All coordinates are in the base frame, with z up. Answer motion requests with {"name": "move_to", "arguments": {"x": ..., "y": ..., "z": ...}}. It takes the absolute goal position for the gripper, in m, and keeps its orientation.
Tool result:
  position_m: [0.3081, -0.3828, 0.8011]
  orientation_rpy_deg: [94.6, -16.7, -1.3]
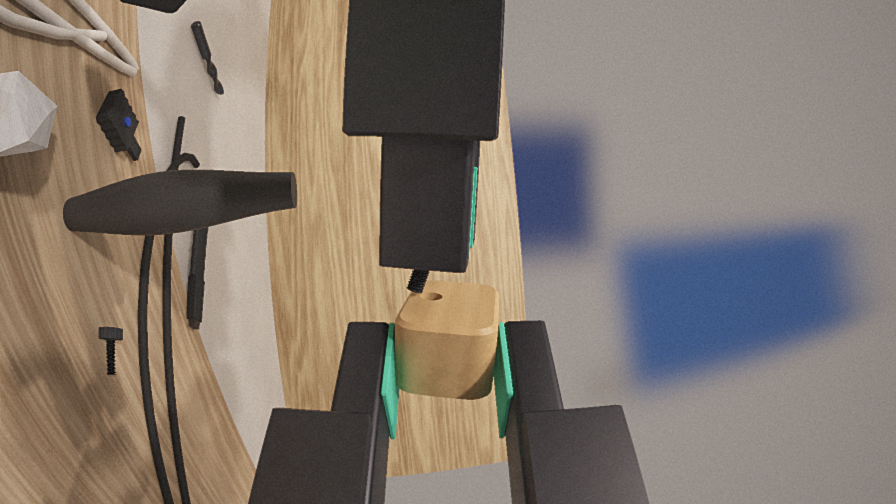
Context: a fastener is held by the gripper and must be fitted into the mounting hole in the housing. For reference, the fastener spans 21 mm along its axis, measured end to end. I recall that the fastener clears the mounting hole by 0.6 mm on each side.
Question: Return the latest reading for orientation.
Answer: [94.6, -16.7, -1.3]
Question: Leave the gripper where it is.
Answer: {"name": "move_to", "arguments": {"x": 0.3081, "y": -0.3828, "z": 0.8011}}
